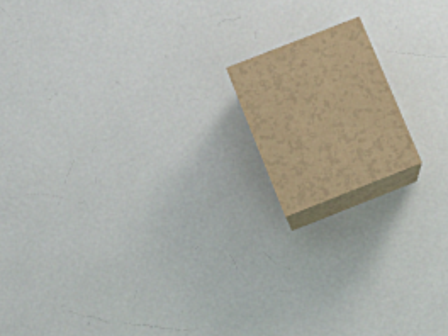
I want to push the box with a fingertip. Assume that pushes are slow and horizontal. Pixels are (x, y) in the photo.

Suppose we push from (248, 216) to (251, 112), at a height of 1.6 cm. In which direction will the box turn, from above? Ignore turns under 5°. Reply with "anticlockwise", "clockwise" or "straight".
clockwise
